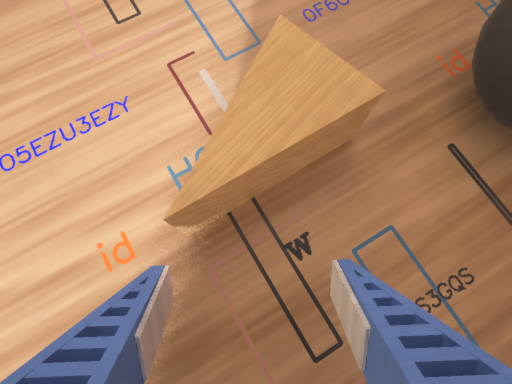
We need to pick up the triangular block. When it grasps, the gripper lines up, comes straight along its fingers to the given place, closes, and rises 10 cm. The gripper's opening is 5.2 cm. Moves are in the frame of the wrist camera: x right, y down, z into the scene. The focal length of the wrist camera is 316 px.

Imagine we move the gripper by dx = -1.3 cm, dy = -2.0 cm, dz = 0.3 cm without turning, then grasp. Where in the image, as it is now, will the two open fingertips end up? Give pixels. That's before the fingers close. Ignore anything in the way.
(135, 220) and (289, 215)

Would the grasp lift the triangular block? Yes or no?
Yes
